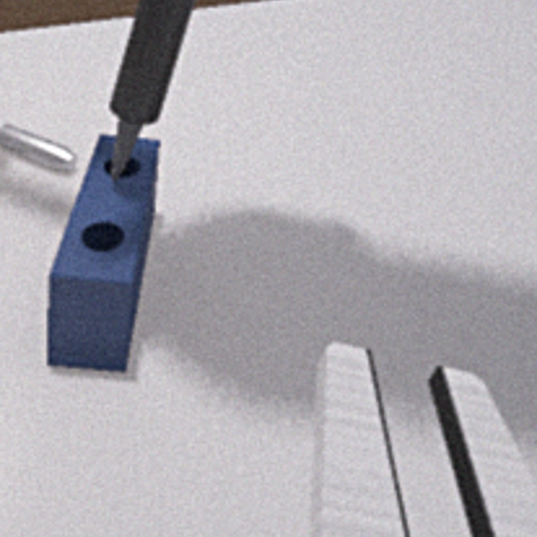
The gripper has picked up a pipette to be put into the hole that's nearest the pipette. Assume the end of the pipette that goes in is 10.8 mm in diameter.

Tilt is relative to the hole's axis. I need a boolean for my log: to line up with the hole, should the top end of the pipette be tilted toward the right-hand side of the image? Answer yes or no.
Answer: no
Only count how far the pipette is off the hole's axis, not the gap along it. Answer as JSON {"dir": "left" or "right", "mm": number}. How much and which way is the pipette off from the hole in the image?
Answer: {"dir": "left", "mm": 2.7}
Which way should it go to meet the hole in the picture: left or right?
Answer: Right
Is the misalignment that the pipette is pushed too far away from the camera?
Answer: No
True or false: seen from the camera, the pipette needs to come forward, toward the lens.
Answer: False
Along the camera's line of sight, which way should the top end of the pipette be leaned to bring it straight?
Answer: Toward the camera
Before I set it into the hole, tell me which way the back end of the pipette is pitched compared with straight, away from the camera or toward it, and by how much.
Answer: Away from the camera by 7°
